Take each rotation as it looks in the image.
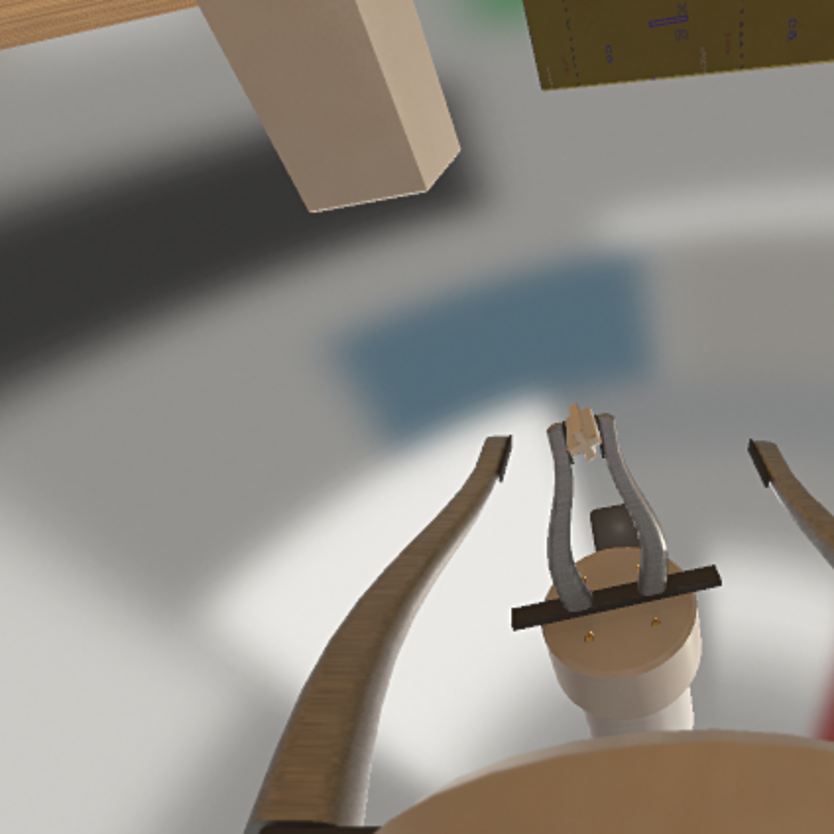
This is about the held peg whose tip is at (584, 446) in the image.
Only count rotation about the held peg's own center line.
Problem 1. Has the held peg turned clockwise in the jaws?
no
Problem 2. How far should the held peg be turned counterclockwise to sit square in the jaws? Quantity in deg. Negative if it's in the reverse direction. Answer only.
-18
